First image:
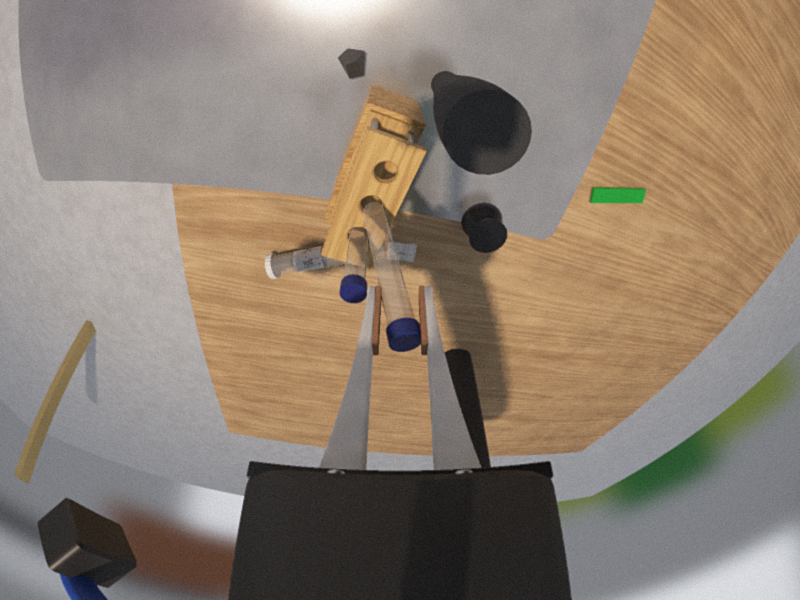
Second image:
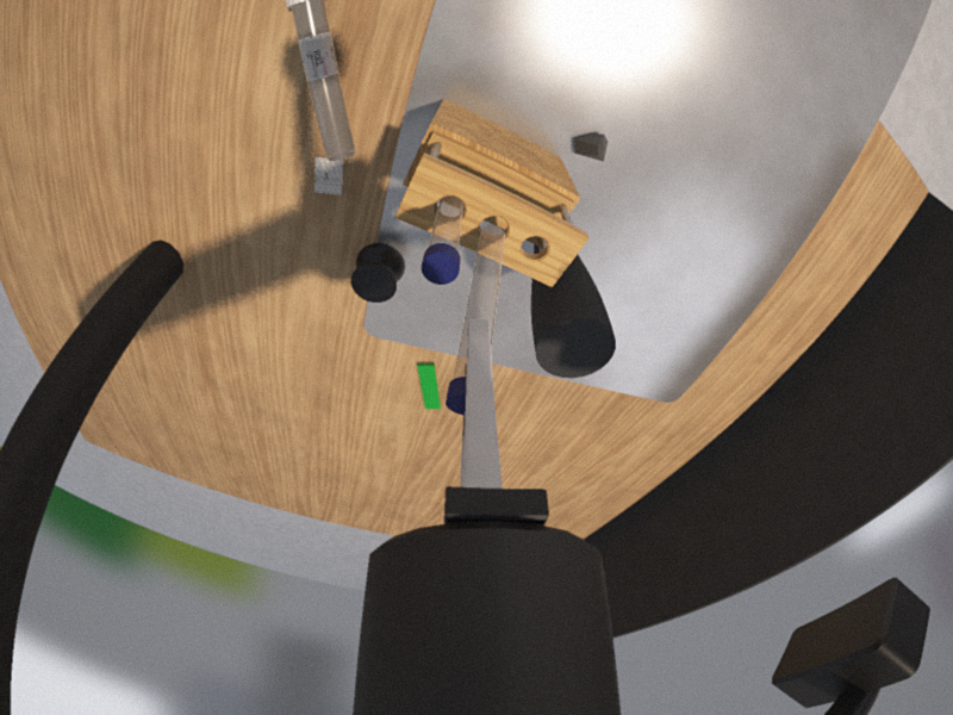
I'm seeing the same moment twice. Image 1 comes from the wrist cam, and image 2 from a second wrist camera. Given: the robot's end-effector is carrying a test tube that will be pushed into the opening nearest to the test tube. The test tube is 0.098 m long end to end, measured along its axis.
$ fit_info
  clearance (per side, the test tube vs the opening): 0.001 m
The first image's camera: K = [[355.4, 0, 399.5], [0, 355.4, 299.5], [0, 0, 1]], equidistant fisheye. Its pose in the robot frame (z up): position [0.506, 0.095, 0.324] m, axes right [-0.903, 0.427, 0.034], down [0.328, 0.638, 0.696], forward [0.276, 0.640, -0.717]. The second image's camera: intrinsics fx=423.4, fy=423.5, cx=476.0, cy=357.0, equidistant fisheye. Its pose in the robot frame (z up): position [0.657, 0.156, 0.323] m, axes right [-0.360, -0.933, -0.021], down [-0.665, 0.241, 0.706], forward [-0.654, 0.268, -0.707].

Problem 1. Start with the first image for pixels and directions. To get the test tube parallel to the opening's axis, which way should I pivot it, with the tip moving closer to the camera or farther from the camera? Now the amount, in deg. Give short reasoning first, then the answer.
If it were straight, the test tube would be seen about 30° from end-on
It's seen about 35° from end-on
Its back end leans 35 - 30 = 5° farther from the camera, so its tip points closer to the camera
=> Farther, 5°

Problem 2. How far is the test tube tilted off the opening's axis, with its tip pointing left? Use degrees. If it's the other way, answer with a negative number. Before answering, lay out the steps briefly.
Tip at [373, 209]
50 mm back along its center line: [386, 264]
If it were straight, that would be at [370, 259]
The difference has a component of 16.7 px right
At about 1.99 px/mm, that's 16.7 / 1.99 = 8.4 mm
Its back end leans asin(8.4 / 50) = 10° that way, so its tip points left
=> 10

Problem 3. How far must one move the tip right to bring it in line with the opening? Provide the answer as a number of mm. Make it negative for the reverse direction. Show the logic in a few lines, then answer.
Tip at [373, 209], opening at [371, 206]
Gap along the axis ≈ 3.1 mm
Pushed straight in, it lands at [373, 207]
Its miss has a component of 2.1 px right
Scale that way ≈ 1.62 px/mm
Offset = 2.1 / 1.62 = 1.3 mm
=> -1.3
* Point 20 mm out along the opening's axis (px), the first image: [370, 223]
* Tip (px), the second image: [492, 234]
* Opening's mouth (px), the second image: [493, 229]
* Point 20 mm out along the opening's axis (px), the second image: [494, 249]
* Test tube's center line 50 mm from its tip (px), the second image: [481, 306]
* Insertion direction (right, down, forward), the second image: [0.02, -0.71, 0.71]
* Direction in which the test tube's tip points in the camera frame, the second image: [0.12, -0.80, 0.59]
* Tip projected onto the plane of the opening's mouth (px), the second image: [492, 231]
